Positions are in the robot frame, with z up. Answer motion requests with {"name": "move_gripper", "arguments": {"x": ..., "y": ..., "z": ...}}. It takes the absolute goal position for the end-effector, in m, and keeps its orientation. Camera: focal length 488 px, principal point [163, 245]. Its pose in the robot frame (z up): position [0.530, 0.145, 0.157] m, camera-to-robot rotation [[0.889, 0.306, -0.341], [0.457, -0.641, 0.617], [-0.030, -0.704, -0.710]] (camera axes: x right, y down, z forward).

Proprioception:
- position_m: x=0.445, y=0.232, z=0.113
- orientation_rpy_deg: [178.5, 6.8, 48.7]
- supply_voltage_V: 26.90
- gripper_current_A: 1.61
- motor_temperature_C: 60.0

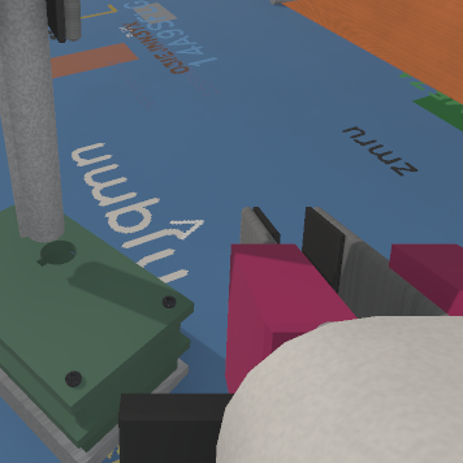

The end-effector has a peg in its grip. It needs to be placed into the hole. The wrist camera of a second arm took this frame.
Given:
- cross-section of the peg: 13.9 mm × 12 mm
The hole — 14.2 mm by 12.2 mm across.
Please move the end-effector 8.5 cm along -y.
{"name": "move_gripper", "arguments": {"x": 0.445, "y": 0.147, "z": 0.113}}
